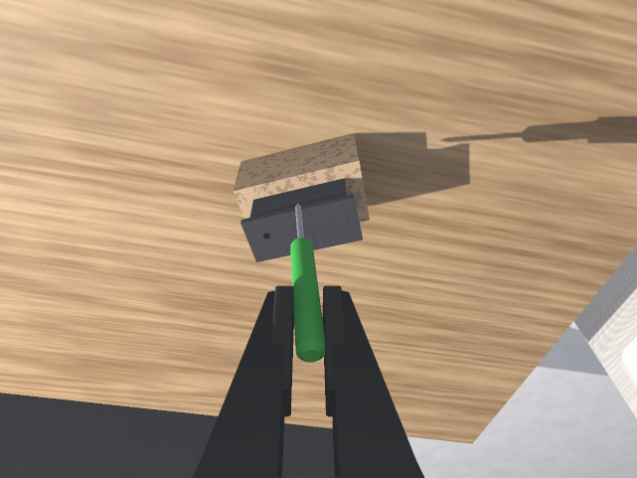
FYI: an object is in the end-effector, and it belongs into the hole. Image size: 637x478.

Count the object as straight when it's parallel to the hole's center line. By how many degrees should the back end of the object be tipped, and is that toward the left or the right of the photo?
3°, toward the left.

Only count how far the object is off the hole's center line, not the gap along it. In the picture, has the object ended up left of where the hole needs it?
No

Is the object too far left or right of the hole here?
right

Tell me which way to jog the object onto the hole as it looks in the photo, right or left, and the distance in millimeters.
Left, 13.5 millimeters

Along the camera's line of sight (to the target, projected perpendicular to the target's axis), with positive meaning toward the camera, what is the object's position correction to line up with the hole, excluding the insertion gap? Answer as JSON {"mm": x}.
{"mm": -25.0}

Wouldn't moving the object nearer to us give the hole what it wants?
No

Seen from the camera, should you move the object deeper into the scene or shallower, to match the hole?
Deeper

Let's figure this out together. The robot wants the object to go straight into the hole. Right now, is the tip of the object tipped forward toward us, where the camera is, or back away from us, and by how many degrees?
Back away from us, 4 degrees.

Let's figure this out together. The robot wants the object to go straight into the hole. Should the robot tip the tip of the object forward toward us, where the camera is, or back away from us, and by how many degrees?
Forward toward us, 4 degrees.
